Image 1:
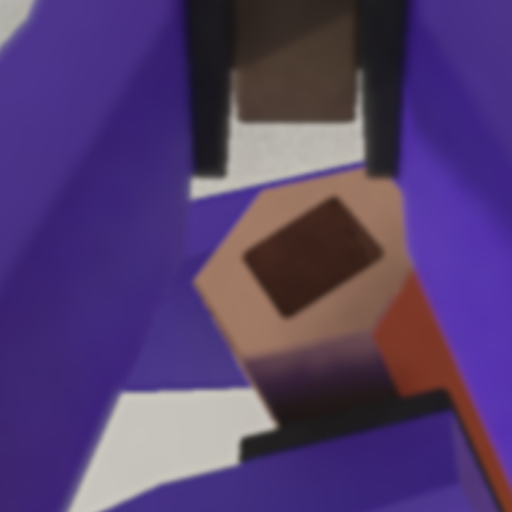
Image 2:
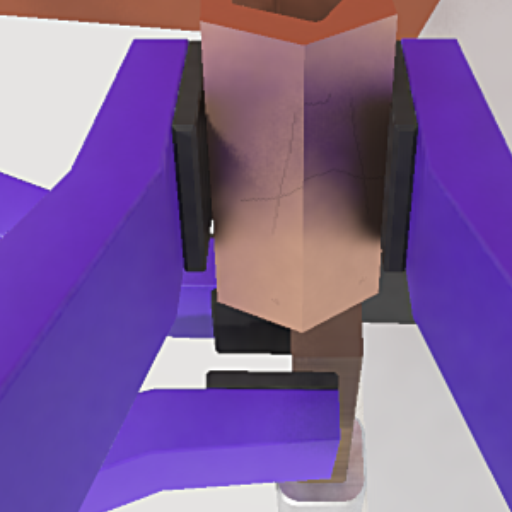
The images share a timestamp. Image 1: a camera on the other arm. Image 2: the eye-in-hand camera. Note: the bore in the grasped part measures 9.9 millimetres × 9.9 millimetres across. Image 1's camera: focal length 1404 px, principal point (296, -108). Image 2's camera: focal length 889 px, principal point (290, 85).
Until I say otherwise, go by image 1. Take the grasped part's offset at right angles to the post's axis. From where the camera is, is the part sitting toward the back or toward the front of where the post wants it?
front
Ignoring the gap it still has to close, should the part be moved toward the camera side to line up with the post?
No
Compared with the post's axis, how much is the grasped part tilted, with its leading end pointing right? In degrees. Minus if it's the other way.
-20
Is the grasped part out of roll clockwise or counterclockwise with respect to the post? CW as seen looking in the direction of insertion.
Clockwise
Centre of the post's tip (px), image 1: (296, 85)
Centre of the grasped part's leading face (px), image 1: (311, 254)
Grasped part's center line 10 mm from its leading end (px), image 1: (350, 334)
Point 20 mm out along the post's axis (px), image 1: (296, 268)
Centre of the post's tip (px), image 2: (326, 323)
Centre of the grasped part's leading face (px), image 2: (294, 266)
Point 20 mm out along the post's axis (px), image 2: (330, 254)
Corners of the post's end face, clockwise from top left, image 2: (291, 290), (360, 289), (364, 357), (291, 357)
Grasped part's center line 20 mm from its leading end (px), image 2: (294, 132)
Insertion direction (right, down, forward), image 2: [0.01, 0.61, 0.79]
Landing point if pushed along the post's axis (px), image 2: (295, 314)
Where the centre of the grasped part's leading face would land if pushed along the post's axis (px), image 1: (312, 118)
